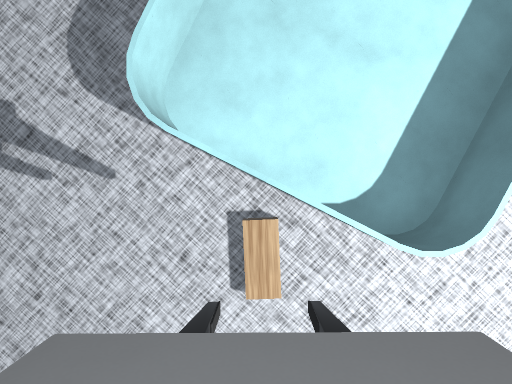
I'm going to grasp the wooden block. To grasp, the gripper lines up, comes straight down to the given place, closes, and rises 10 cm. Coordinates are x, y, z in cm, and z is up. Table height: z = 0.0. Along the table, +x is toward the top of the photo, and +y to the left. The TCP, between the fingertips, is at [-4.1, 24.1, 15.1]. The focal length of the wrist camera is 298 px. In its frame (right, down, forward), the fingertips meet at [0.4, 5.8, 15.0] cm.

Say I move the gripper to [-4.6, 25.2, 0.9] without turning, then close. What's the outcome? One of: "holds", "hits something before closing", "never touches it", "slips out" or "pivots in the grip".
hits something before closing

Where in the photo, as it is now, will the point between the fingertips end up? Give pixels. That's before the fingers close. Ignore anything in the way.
[251, 251]

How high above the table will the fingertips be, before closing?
0.9 cm
